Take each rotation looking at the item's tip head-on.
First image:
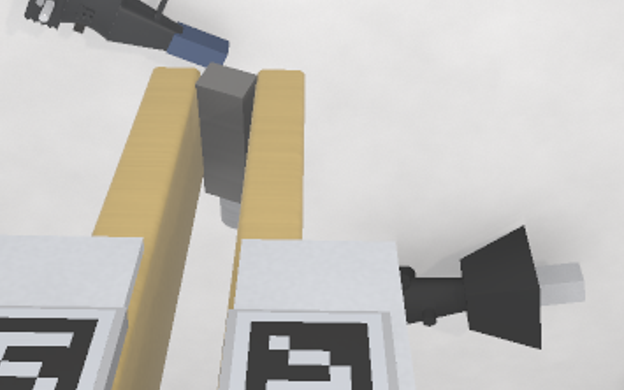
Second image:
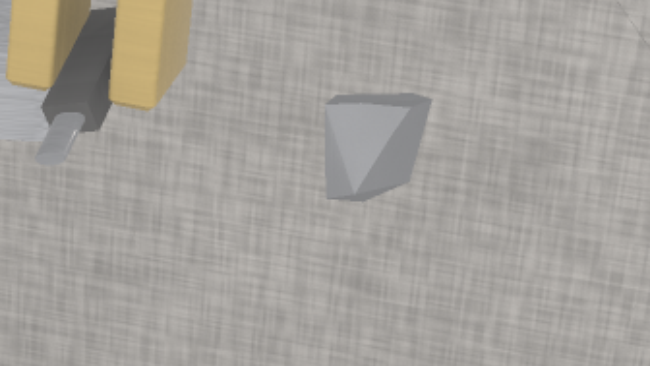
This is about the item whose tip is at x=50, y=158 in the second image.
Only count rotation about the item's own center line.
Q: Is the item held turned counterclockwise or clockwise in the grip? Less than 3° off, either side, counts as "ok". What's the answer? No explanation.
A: counterclockwise

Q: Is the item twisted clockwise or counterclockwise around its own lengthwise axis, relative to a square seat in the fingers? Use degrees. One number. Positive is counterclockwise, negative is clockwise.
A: +21
